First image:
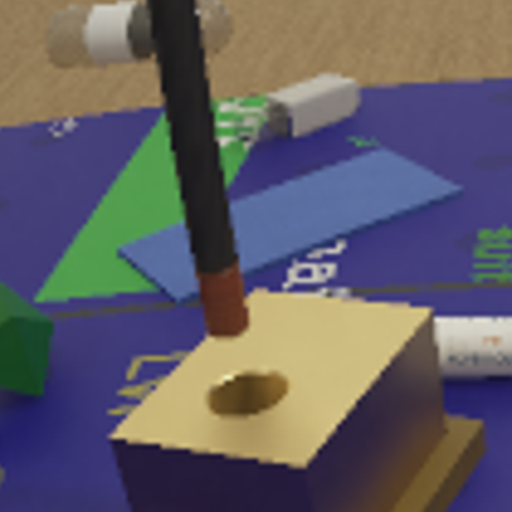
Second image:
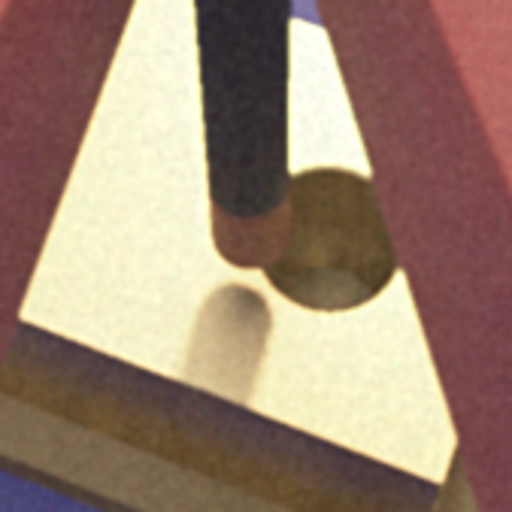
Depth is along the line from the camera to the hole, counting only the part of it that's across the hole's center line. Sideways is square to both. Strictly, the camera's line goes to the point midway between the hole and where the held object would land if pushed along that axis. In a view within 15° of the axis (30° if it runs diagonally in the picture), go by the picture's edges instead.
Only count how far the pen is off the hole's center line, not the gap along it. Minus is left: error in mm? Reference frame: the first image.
-0.9 mm
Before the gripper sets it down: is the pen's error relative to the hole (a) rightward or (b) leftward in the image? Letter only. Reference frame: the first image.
b
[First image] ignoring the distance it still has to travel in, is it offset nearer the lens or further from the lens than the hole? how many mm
further from the lens, 9.2 mm
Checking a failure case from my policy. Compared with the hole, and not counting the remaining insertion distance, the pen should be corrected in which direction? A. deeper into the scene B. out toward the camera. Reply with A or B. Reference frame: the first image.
B
